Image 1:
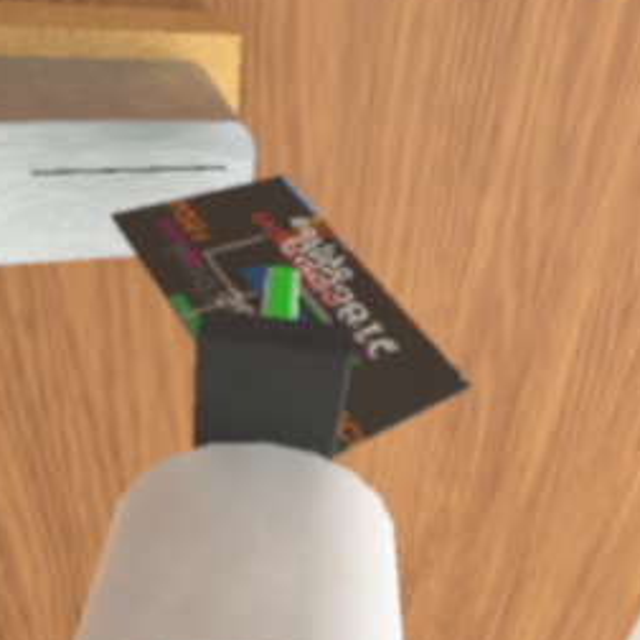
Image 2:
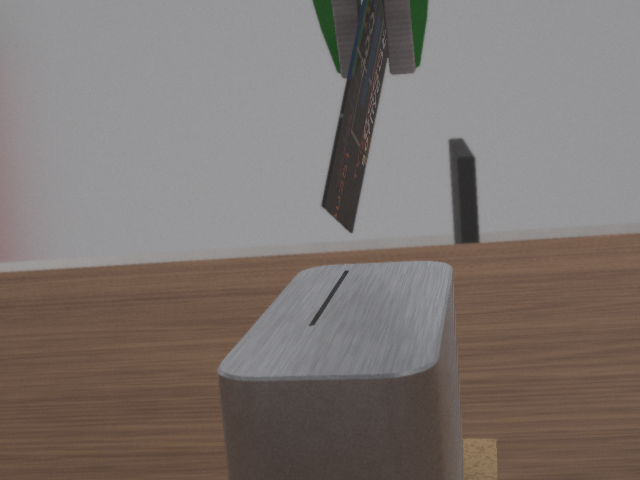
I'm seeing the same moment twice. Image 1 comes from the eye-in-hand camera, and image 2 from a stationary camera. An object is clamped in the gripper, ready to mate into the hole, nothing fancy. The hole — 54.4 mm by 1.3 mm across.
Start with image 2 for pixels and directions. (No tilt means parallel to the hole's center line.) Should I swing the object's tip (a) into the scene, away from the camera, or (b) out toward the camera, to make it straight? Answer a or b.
a
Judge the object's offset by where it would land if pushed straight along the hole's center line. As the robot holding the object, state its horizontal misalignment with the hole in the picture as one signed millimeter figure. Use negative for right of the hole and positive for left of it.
-3 mm
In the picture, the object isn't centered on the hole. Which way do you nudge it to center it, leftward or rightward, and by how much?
Leftward, 3 mm
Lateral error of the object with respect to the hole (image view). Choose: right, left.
Right
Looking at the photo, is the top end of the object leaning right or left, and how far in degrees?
Right, 16°
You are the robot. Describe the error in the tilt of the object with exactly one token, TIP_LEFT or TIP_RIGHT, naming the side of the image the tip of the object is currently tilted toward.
TIP_LEFT
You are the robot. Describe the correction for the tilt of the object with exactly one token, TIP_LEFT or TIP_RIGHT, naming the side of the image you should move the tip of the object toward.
TIP_RIGHT
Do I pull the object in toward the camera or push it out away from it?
Pull it in toward the camera, 16 mm.
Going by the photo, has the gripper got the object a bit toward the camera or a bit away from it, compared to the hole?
A bit away from the camera, 16 mm.
